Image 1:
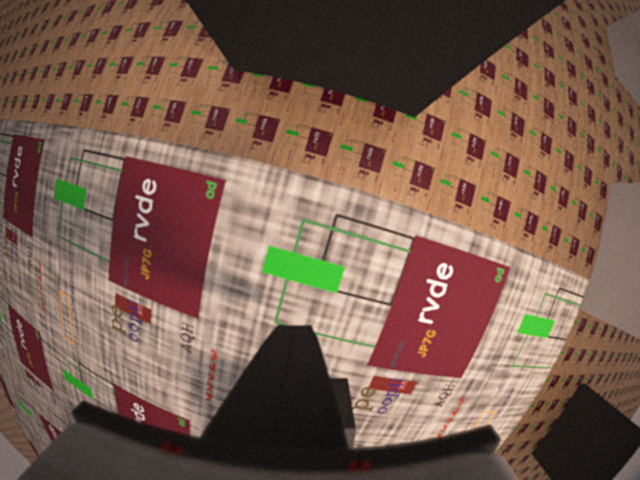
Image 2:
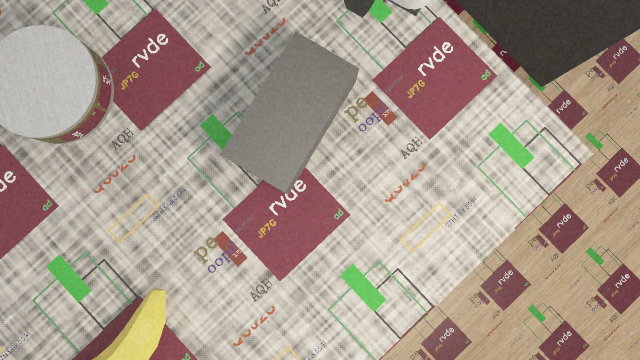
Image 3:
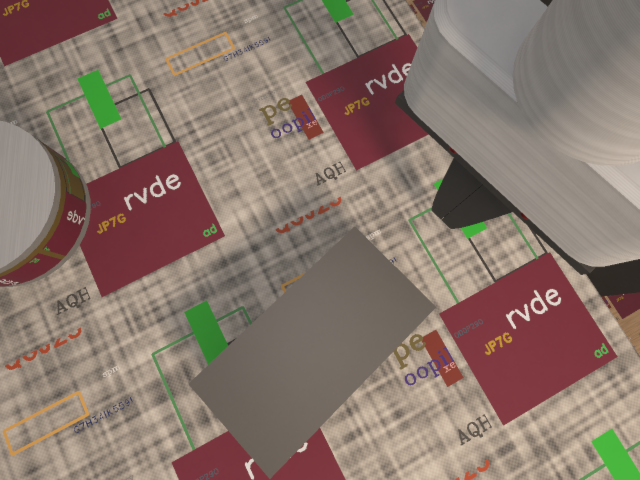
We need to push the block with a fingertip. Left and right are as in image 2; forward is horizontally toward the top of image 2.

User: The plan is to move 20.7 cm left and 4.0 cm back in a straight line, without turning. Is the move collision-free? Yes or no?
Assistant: No
